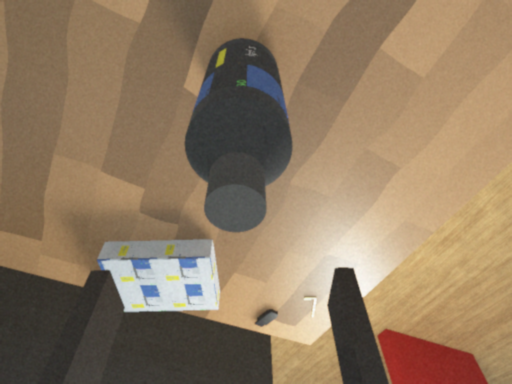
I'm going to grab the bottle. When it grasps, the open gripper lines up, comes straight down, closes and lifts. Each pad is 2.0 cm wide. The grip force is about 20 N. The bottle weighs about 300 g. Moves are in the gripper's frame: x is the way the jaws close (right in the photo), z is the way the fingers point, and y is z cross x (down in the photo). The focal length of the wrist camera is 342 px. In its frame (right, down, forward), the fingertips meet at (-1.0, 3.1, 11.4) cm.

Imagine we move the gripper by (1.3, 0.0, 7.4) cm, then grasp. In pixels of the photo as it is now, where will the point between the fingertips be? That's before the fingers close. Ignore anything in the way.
(258, 164)

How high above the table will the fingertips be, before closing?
14.8 cm

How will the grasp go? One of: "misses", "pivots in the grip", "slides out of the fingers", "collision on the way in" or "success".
success
